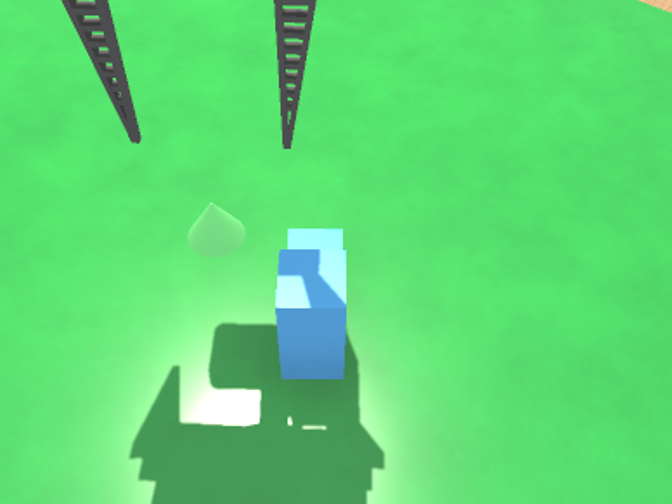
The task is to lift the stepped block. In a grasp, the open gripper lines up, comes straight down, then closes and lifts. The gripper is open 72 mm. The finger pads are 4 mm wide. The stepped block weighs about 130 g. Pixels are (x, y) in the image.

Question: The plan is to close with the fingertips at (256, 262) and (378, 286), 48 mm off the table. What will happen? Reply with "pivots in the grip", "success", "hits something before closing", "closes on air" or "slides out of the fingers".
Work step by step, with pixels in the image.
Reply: Way in: clear.
The fingers overlap it by 22 mm from their tips.
They meet a corner or a slope.
That's too steep for friction to hold.
Answer: slides out of the fingers
